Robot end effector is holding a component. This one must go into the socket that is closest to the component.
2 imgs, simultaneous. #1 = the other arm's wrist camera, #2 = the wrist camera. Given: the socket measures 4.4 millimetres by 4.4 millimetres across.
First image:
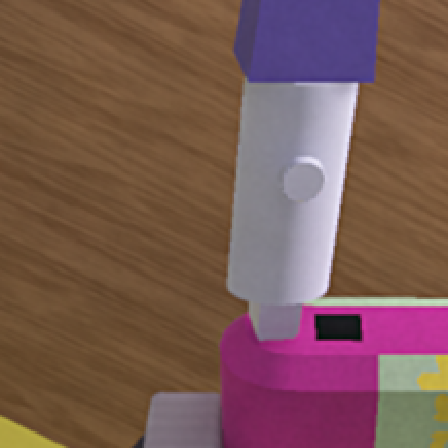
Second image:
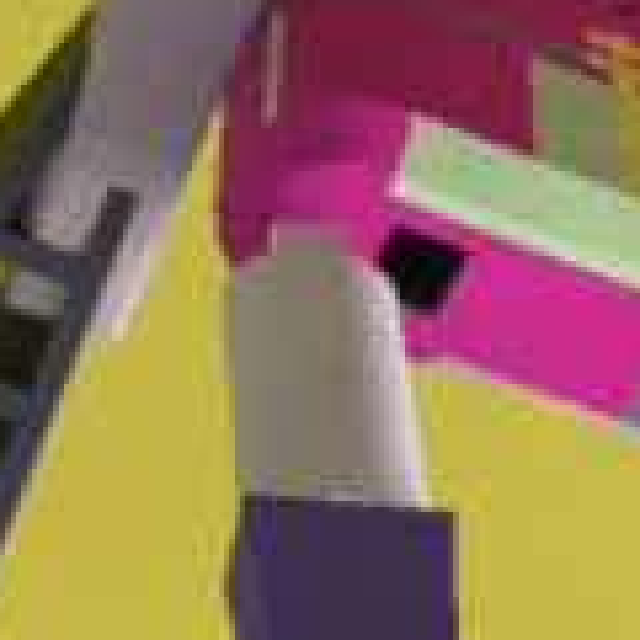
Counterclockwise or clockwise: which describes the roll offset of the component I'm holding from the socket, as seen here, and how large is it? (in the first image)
Counterclockwise, 13°.

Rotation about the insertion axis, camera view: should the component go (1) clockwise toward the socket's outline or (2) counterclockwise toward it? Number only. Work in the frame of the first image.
1

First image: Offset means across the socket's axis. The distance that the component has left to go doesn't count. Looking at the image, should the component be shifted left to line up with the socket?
No

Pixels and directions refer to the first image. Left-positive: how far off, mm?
6.1 mm

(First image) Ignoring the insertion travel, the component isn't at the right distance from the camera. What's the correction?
Move it farther from the camera.

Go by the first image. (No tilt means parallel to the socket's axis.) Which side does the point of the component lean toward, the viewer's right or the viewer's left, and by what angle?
The viewer's left, 5°

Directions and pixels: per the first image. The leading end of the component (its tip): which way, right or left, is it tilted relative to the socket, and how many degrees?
Left, 5°
